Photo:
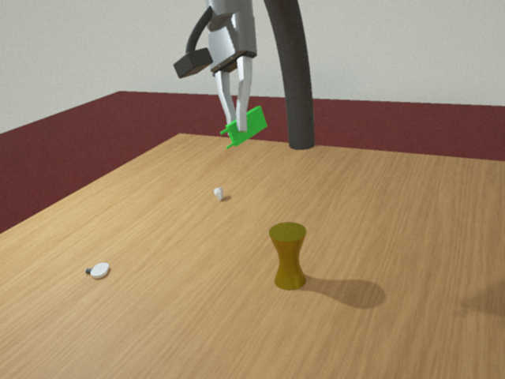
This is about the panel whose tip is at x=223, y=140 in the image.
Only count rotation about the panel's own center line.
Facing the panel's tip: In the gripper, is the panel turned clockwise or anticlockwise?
Clockwise
